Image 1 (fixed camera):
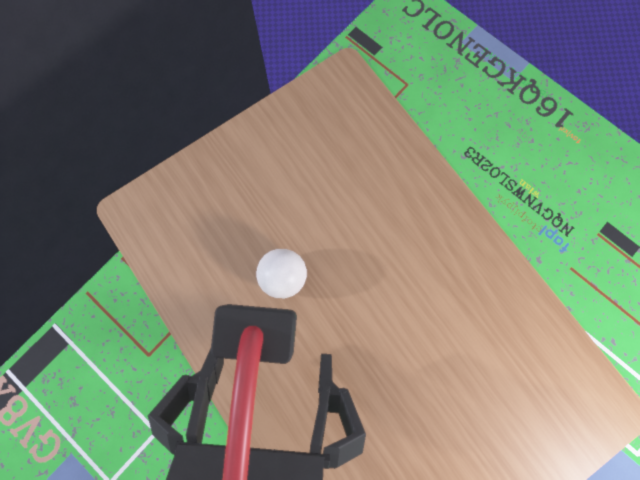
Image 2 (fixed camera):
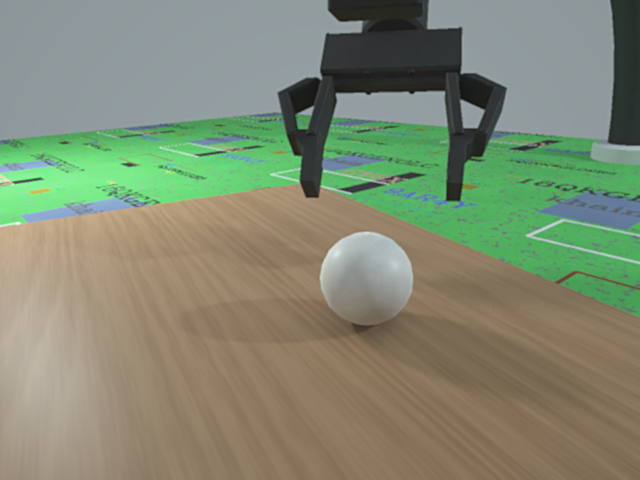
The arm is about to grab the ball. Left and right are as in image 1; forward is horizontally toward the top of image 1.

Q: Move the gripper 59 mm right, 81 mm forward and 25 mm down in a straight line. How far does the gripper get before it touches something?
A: About 74 mm
